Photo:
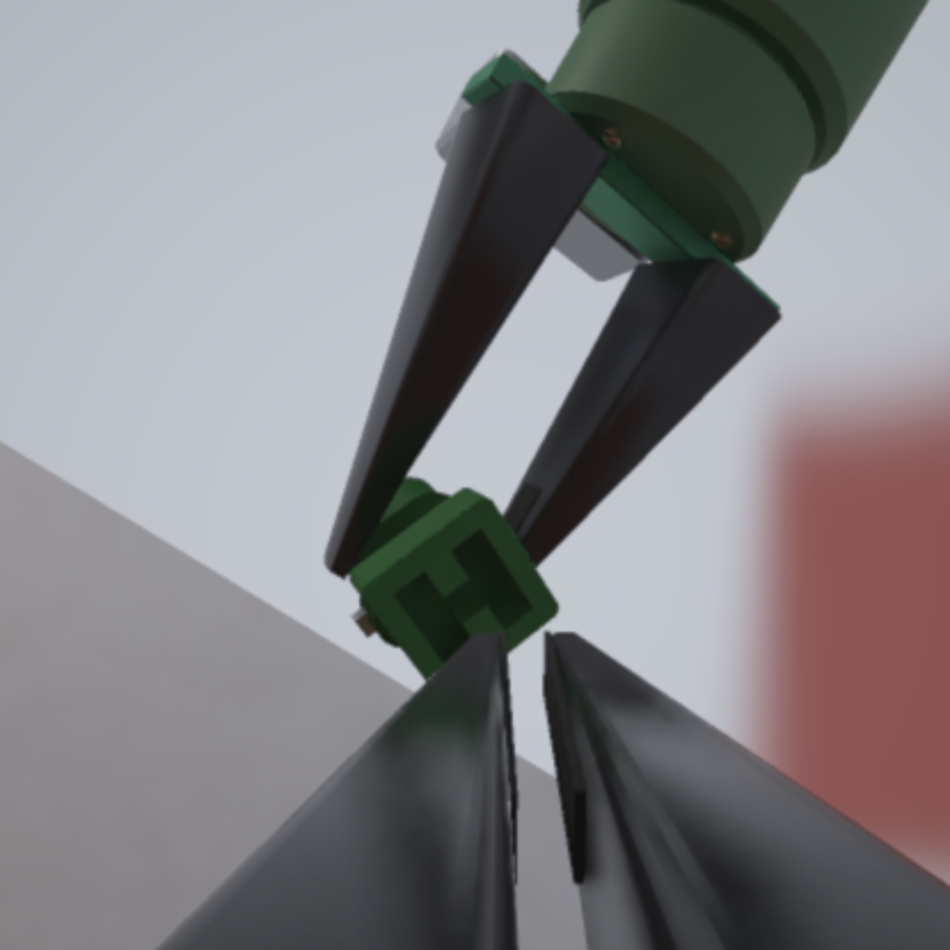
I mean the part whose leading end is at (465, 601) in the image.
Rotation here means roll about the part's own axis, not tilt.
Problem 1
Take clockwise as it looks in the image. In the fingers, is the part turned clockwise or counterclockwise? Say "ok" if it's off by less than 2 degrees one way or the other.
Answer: Clockwise

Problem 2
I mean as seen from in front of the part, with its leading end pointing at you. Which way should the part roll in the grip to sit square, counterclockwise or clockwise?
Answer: Counterclockwise

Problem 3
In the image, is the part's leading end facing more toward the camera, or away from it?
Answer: Toward

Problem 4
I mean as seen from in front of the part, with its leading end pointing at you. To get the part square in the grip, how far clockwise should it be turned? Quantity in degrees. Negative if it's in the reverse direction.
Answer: -24.0

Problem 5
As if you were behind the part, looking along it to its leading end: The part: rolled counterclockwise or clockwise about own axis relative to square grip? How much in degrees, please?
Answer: Counterclockwise, 24.0 degrees
